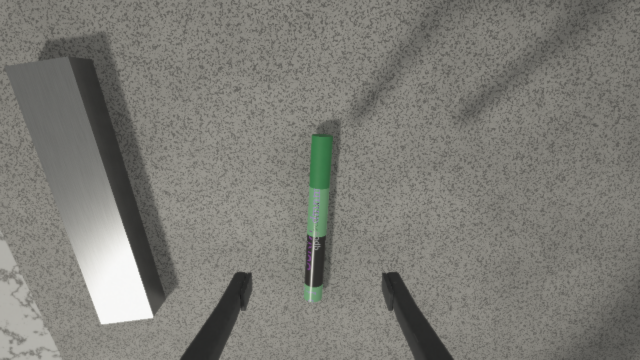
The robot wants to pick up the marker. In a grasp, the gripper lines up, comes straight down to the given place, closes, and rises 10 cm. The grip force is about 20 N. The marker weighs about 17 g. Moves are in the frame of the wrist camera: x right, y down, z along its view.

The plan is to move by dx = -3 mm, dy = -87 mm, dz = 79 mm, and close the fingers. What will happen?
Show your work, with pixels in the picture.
Open fingertips: (269, 135) and (358, 136)
Their height above the table: 5 mm
Way in: clear.
The fingers overlap it by 11 mm from their tips.
Width at the pads: 15 mm
Once gripped, the pads press on it head-on.
Weight: about 17 g
Center of mass: (317, 221), 68 mm horizontally from the middle of where it's gripped
The pads can hold that.
Answer: It's held firmly, and lifts cleanly.

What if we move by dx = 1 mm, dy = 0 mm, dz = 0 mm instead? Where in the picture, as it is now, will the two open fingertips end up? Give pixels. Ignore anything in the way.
(254, 280) and (383, 280)

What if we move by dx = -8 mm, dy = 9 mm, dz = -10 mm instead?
(231, 305) and (368, 305)
